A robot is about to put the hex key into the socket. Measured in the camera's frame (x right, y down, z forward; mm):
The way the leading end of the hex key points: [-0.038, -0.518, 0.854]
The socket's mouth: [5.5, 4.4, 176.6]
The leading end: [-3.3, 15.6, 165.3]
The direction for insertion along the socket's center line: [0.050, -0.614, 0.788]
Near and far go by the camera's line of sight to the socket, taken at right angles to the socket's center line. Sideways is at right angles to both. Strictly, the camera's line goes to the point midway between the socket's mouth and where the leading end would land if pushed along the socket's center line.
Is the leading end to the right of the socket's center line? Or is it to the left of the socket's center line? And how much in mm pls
left, 7.9 mm
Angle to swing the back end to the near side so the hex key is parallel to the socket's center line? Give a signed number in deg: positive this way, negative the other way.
-7
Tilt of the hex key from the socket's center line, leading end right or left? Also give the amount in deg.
left, 5°
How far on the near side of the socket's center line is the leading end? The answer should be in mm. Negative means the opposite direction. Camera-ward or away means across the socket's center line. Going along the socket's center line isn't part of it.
-2.2
